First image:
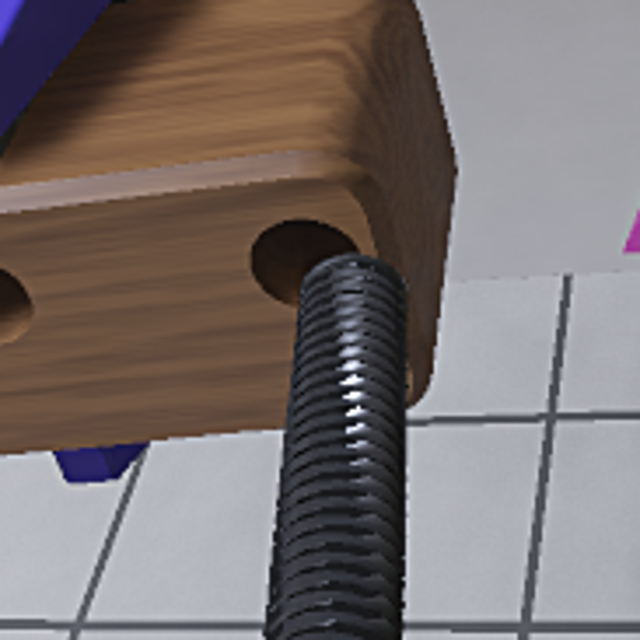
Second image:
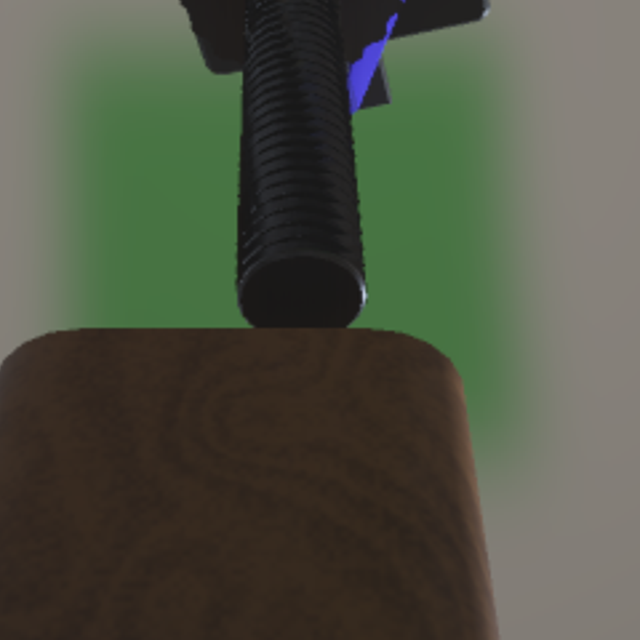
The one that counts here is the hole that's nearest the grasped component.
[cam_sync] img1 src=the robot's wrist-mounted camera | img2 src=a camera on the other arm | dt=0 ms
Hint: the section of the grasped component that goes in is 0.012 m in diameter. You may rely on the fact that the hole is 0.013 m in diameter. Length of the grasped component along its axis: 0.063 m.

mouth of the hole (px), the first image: (307, 265)
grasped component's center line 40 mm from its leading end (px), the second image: (293, 46)
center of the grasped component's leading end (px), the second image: (301, 300)
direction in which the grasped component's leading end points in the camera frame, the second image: [0.04, 0.57, -0.82]
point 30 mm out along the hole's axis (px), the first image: (254, 478)
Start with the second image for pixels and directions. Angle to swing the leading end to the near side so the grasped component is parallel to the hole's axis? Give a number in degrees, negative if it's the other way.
5
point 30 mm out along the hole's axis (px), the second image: (303, 193)
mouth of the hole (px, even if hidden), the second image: (299, 399)
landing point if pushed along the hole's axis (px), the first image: (361, 257)
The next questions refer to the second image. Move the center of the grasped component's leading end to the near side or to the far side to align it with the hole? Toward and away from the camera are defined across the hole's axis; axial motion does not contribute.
far side
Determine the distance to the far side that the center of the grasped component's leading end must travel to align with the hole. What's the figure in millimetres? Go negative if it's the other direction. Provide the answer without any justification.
6
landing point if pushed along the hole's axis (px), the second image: (300, 346)
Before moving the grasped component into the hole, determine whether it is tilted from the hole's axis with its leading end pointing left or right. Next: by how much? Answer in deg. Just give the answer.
right, 2°
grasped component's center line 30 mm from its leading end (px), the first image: (340, 525)
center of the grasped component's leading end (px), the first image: (354, 293)
